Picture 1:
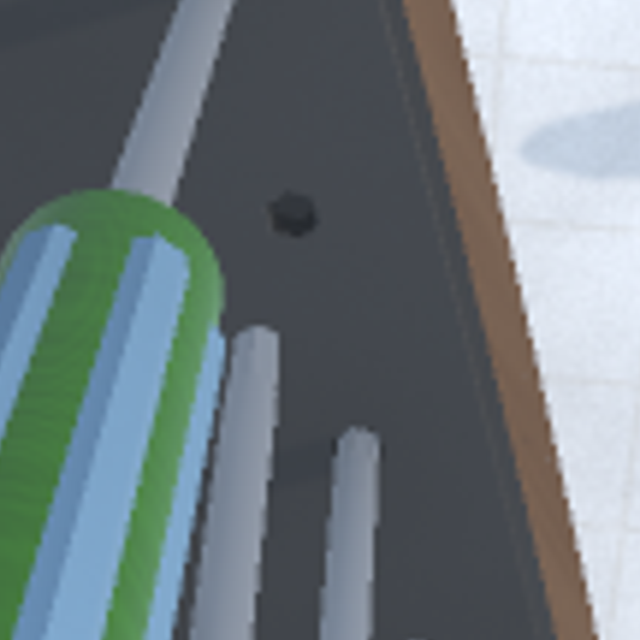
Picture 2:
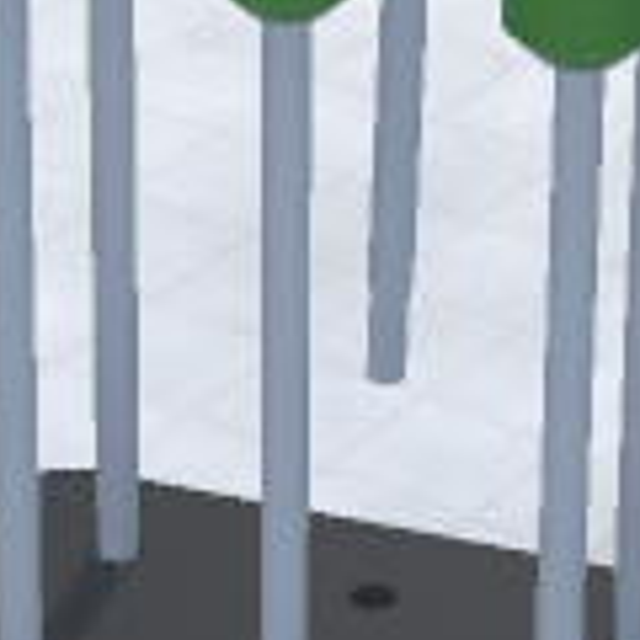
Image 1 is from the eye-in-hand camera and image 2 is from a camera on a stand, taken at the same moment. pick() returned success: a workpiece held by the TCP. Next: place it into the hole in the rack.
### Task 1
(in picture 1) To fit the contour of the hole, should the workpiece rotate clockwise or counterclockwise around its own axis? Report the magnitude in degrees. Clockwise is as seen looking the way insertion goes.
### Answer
Hard to tell from this view: probably between 13.0° clockwise and 22.0° counterclockwise. I'd look again from closer, or from another side.
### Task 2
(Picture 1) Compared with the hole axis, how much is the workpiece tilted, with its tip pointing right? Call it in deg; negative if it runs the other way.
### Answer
-0.9
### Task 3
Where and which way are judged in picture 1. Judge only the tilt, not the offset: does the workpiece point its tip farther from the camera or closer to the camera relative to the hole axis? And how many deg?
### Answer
closer, 1.3°
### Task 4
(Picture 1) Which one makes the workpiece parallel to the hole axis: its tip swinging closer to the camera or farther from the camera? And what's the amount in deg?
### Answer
farther, 1.3°
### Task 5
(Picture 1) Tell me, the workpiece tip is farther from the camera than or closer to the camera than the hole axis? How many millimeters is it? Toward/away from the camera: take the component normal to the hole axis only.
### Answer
farther, 2.3 mm
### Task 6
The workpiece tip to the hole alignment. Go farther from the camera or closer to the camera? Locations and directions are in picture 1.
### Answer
closer
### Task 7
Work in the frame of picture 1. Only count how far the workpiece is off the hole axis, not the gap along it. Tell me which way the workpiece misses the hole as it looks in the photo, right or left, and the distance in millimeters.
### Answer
Left, 1.1 millimeters
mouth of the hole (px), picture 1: (292, 216)
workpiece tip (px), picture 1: (257, 345)
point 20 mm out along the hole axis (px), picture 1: (279, 295)
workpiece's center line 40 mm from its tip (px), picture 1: (227, 582)
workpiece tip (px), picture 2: (385, 375)
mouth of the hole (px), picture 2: (372, 596)
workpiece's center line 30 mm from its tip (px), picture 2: (399, 95)
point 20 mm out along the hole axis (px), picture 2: (375, 420)
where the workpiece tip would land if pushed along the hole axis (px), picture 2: (382, 609)
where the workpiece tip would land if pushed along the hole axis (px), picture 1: (276, 235)
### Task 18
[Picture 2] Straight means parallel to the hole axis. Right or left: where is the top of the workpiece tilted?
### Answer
right
